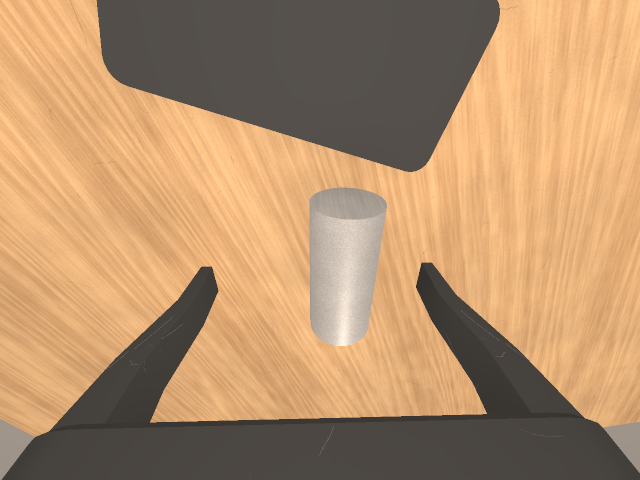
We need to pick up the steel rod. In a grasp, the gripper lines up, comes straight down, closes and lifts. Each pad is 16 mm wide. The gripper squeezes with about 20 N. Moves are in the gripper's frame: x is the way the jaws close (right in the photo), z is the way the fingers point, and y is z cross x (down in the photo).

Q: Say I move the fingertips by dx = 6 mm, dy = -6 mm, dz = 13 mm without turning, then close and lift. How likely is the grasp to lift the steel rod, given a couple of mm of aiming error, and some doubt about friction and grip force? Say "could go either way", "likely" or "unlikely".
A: likely
